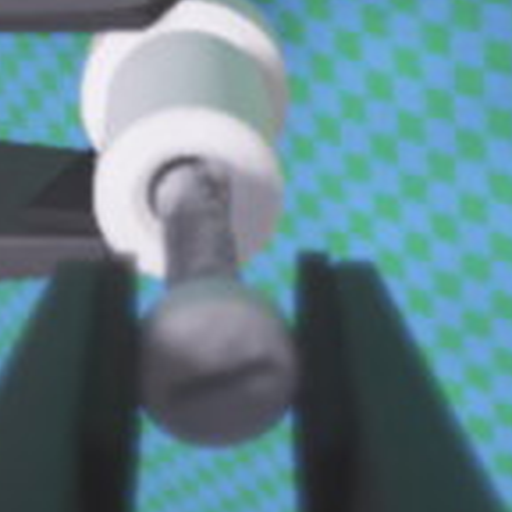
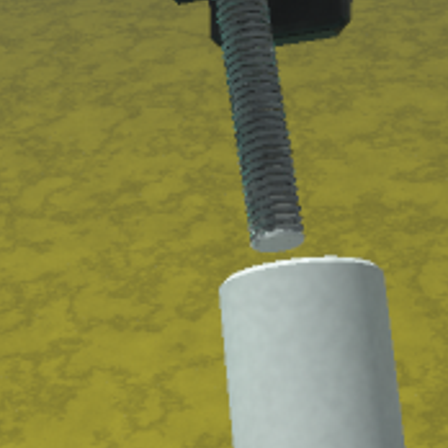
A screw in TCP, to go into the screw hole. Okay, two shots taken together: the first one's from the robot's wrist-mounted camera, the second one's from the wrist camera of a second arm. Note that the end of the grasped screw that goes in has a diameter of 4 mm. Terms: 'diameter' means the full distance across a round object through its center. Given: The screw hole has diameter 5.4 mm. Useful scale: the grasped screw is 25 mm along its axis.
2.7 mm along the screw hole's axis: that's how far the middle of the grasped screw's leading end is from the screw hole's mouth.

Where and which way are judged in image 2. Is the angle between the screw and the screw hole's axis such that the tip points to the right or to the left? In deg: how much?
3° right
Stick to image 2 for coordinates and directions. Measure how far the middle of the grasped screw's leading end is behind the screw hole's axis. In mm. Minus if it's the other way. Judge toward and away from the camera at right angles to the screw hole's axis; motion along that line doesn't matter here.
+0.4
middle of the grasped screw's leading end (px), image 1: [191, 196]
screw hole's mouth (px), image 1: [189, 199]
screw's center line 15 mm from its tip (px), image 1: [205, 295]
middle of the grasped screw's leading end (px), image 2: [278, 243]
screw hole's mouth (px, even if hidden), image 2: [300, 277]
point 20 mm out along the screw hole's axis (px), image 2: [273, 15]
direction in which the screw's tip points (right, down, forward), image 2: [0.15, 0.92, -0.35]
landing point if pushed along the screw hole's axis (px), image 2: [282, 280]
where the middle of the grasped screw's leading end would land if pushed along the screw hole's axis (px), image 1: [190, 178]
